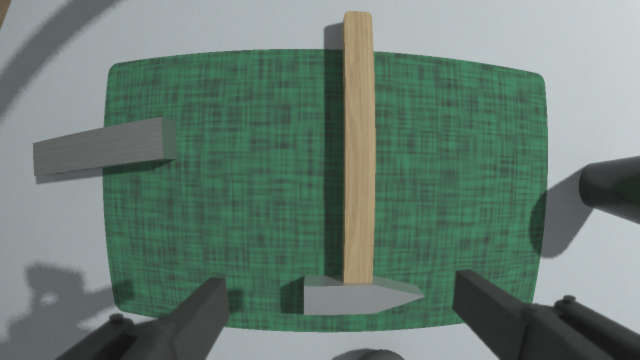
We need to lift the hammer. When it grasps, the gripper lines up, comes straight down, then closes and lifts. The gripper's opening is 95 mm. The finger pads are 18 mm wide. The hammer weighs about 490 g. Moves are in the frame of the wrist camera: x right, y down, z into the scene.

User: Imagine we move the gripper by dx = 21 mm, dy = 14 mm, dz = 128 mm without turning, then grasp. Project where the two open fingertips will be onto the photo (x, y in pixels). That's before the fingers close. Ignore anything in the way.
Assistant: [299, 258] and [415, 254]

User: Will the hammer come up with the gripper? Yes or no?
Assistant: No

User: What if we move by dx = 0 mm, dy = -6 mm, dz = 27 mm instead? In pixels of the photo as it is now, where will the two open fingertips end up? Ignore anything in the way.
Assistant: [242, 268] and [433, 262]

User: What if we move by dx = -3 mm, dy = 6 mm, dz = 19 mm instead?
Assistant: [232, 295] and [432, 289]

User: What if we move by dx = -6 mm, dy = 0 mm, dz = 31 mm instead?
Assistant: [233, 276] and [420, 272]

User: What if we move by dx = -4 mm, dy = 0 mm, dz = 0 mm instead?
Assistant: [217, 297] and [444, 291]

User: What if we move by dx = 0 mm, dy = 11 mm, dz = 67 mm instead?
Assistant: [258, 276] and [410, 272]

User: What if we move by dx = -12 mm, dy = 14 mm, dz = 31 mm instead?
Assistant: [223, 300] and [406, 297]
